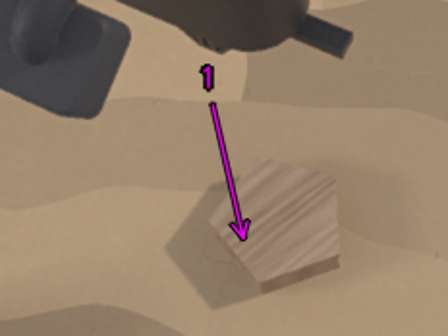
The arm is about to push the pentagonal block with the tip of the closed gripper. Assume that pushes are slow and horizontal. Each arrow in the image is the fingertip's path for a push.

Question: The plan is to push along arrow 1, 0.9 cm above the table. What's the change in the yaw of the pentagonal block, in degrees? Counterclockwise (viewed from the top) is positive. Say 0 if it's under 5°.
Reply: 25
